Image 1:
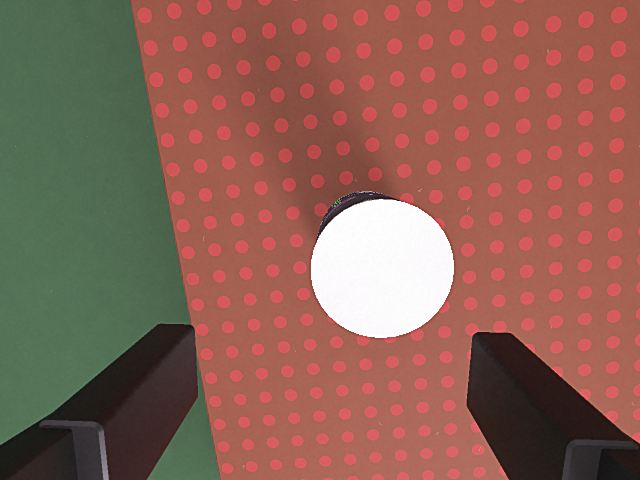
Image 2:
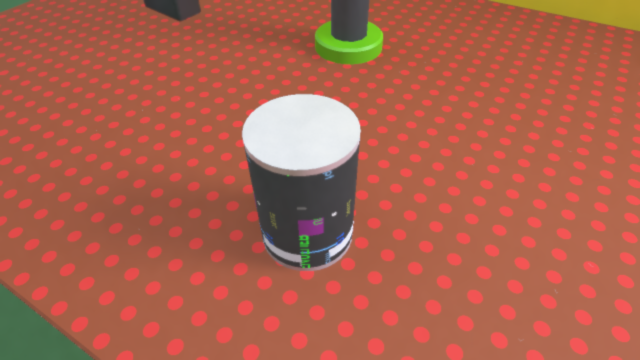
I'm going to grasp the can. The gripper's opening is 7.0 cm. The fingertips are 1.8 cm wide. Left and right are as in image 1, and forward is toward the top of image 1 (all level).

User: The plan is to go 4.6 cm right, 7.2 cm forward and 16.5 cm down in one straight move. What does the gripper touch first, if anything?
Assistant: Nothing
